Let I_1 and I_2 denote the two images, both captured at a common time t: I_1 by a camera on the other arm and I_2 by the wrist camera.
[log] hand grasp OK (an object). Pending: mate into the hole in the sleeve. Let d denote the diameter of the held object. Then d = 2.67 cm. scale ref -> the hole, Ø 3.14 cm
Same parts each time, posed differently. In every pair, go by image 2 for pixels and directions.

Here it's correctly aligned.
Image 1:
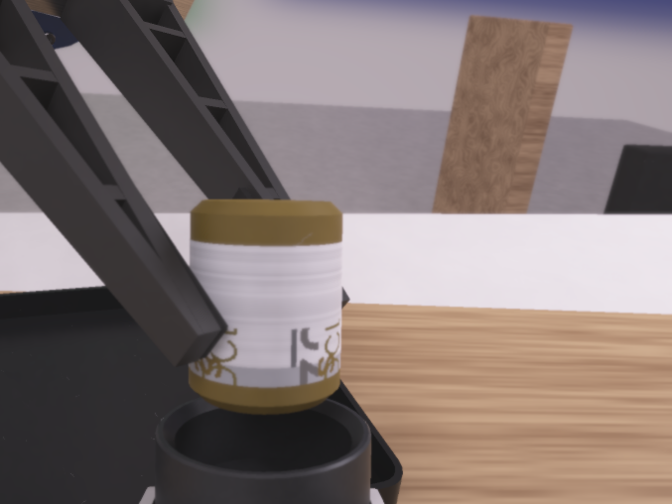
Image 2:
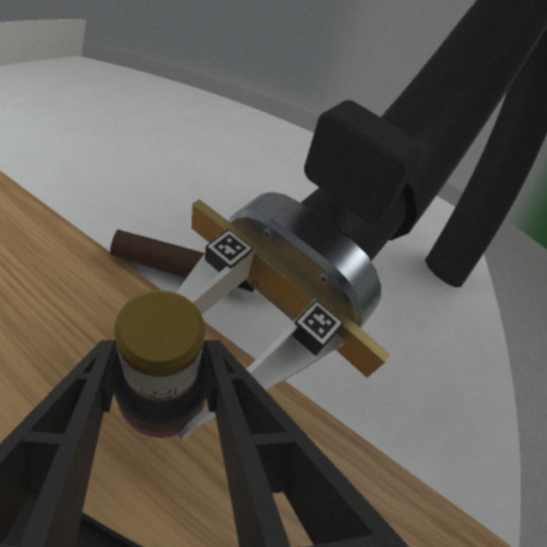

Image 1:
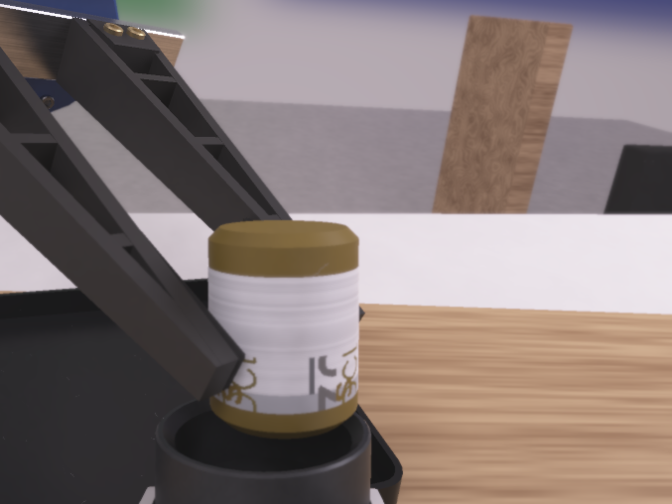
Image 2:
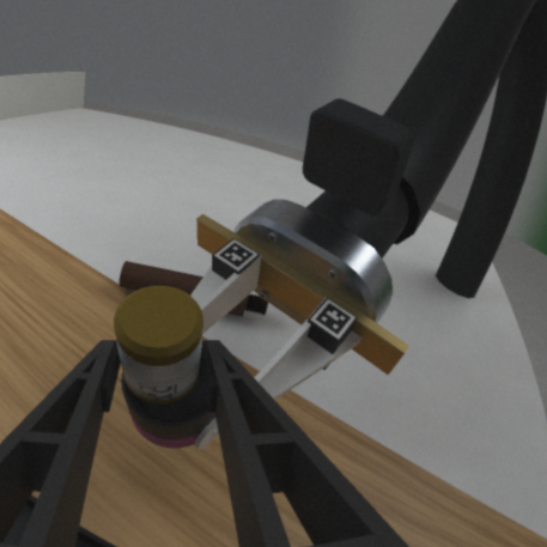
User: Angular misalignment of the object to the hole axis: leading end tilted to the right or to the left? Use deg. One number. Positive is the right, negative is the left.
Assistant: -3
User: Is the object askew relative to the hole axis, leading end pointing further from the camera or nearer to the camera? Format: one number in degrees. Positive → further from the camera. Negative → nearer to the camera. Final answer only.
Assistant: -1
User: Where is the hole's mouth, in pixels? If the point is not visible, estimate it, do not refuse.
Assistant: (172, 377)

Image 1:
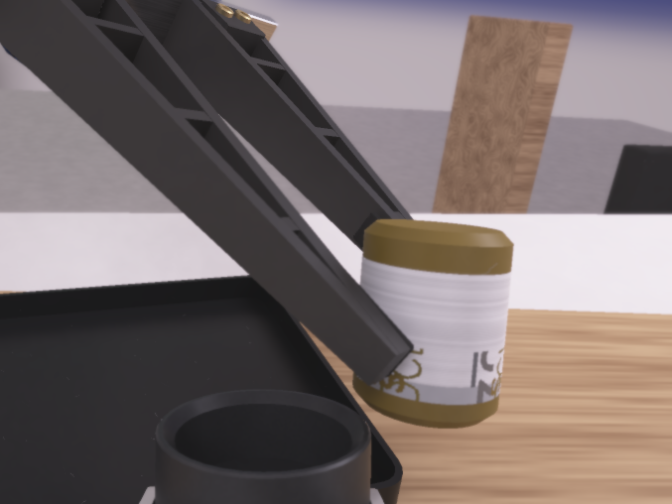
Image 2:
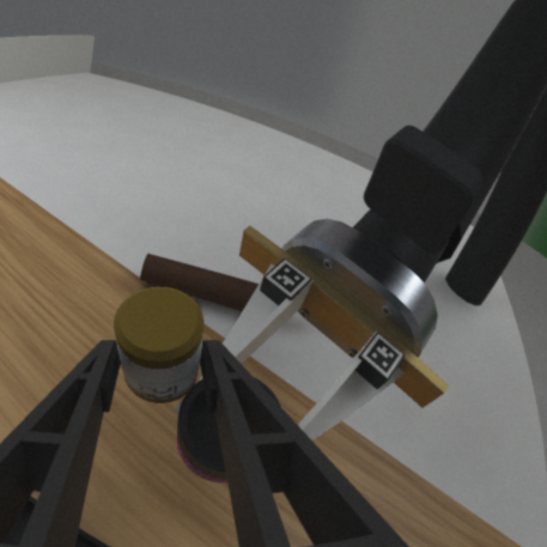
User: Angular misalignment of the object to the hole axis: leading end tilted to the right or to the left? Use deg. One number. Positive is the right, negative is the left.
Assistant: 1
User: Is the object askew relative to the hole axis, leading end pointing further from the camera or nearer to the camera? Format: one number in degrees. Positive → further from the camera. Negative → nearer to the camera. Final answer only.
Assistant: -3
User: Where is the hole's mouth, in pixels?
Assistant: (232, 419)
